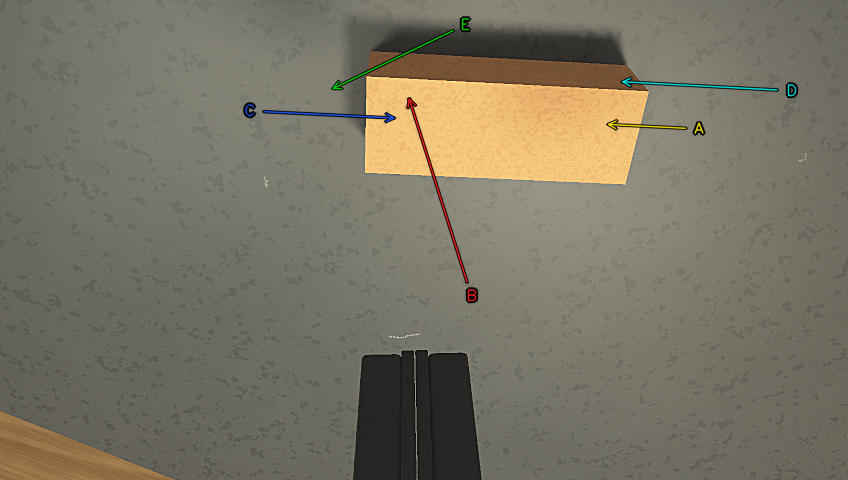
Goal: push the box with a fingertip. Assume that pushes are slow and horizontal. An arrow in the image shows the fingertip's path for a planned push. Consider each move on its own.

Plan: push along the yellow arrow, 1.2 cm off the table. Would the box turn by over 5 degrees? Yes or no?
No

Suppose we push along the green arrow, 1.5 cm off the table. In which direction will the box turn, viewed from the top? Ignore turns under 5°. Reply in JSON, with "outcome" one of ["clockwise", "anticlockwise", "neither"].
{"outcome": "anticlockwise"}

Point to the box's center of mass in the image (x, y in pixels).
[498, 118]
